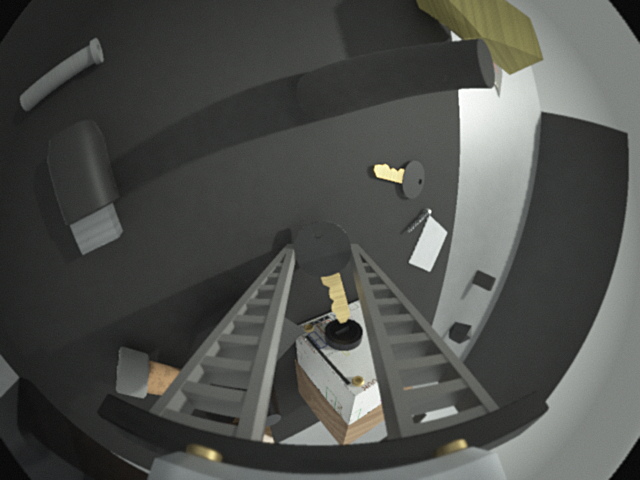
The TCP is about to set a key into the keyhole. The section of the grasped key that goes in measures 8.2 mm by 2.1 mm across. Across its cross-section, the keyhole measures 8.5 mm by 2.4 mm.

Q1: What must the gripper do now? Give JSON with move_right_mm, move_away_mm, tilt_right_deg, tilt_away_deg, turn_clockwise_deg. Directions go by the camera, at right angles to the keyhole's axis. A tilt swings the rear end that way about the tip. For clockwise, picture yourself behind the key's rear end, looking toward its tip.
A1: {"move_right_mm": 0.7, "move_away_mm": 0.7, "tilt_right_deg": 17, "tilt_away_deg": -9, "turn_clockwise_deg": -32}
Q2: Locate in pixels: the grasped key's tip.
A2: (343, 321)
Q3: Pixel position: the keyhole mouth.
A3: (343, 330)
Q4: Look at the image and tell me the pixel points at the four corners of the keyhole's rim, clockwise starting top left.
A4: (335, 332), (349, 326), (352, 328), (338, 335)
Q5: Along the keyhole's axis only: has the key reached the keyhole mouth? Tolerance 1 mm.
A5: No
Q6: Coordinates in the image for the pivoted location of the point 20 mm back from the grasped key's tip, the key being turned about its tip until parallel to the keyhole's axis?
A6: (345, 286)
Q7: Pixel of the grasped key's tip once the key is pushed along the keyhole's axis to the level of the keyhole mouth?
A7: (342, 331)
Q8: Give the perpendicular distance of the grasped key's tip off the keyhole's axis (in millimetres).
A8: 1.0
